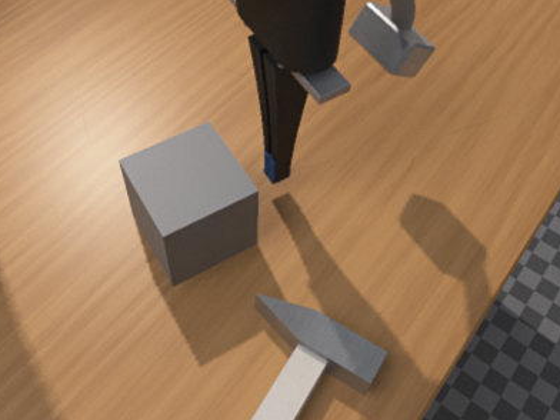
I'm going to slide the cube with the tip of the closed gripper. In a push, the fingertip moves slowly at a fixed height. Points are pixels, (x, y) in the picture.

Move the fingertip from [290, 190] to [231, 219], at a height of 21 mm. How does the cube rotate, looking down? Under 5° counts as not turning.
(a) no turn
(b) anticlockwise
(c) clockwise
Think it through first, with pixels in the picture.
In the picture, it goes mostly left.
The center of mass is at [191, 203]. Projected to the push's height, it's at [192, 211].
The push's line passes below the center of mass.
Pushing left, below the center of mass, turns it clockwise.
Answer: c
